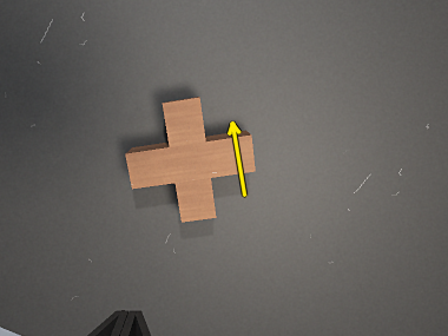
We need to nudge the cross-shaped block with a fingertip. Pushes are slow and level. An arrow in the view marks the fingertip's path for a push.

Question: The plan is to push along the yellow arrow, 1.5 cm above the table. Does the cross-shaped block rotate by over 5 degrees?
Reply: Yes.
